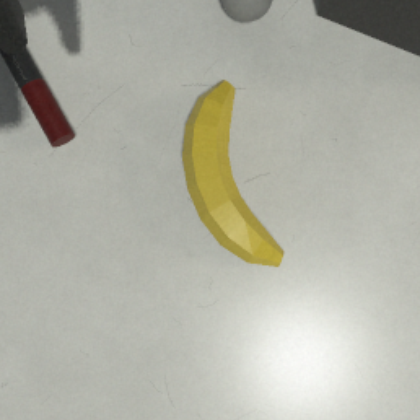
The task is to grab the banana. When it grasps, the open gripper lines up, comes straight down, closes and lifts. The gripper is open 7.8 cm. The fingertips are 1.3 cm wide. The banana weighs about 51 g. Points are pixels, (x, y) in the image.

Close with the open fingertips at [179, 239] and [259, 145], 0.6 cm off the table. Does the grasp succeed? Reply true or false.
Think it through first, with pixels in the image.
Way in: clear.
The fingers overlap it by 1.9 cm from their tips.
Width at the pads: 3.9 cm
Once gripped, the pads press on it about 5° from head-on.
Weight: about 51 g
Center of mass: [220, 180], 0.9 cm horizontally from the middle of where it's gripped
The pads can hold that.
Answer: true
